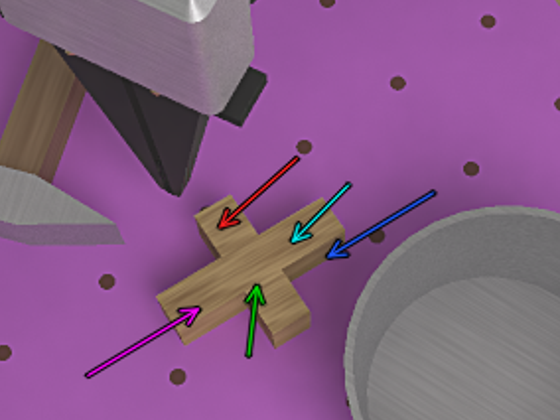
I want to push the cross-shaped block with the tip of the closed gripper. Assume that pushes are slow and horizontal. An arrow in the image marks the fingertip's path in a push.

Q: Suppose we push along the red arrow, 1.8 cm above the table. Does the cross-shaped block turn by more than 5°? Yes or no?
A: Yes
